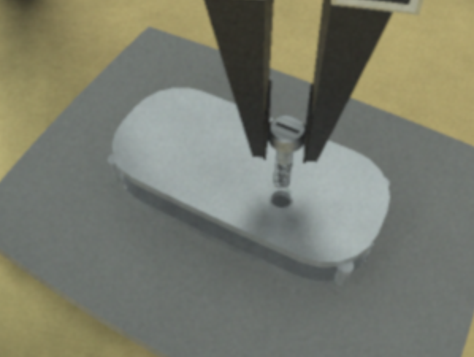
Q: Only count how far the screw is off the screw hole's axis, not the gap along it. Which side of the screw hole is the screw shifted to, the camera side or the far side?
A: The far side, 4.8 mm.
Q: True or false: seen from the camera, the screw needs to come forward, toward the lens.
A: True
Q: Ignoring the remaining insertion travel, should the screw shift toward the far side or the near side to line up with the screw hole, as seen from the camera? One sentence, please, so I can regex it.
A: It should shift toward the near side.
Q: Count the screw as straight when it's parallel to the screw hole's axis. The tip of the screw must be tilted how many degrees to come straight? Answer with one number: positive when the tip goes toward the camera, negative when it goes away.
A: -3°
